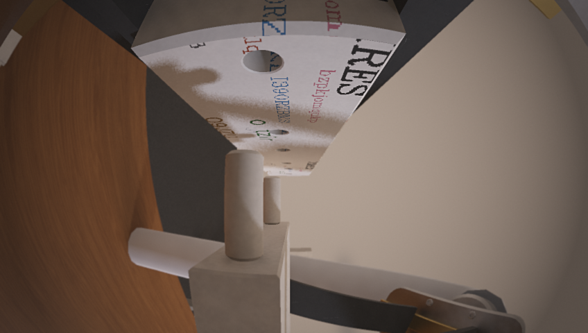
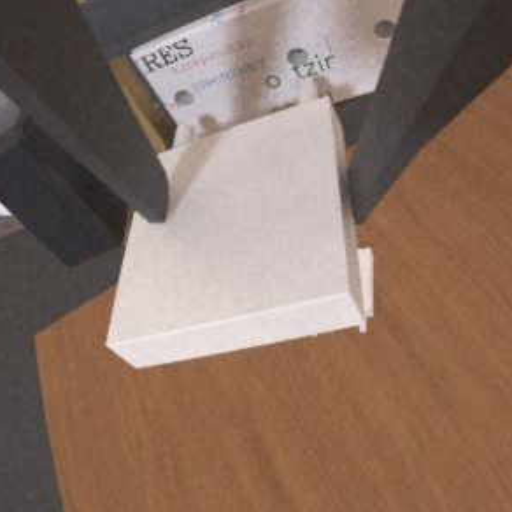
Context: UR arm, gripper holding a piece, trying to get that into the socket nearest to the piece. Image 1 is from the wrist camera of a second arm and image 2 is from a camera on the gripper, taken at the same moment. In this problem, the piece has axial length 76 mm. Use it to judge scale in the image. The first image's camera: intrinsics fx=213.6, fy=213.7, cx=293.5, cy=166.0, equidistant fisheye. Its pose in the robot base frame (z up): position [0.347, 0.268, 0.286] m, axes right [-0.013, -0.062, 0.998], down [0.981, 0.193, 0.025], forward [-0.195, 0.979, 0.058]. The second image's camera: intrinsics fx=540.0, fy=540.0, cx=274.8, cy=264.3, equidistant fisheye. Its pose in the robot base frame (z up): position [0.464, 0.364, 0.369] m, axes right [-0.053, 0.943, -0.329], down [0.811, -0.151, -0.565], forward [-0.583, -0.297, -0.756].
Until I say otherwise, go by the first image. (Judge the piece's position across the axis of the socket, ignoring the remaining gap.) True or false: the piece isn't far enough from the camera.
False
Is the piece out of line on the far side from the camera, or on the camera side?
On the far side from the camera, 2 mm.
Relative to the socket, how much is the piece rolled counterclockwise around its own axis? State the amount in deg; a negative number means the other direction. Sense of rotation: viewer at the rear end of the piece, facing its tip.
0.0
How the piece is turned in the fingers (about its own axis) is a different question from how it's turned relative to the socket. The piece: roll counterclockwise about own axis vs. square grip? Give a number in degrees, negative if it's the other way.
+22.7
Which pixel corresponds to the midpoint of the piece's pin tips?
(263, 169)
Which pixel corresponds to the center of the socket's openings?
(273, 109)
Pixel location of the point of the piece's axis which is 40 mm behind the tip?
(266, 322)
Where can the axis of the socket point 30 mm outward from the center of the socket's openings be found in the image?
(271, 236)
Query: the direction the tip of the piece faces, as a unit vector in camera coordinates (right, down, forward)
[0.00, -0.99, 0.14]
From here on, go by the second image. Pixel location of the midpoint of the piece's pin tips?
(244, 108)
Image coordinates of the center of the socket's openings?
(239, 78)
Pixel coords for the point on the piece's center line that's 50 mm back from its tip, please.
(234, 238)
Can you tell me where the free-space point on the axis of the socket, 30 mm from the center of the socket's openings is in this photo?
(232, 137)
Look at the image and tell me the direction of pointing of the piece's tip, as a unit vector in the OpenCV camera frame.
[0.01, -0.79, 0.61]
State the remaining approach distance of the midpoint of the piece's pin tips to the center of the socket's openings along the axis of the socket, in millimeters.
14 mm
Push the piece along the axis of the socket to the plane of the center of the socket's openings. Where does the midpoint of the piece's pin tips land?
(246, 81)
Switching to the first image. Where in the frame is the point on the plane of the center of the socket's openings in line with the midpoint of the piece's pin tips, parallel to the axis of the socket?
(265, 112)
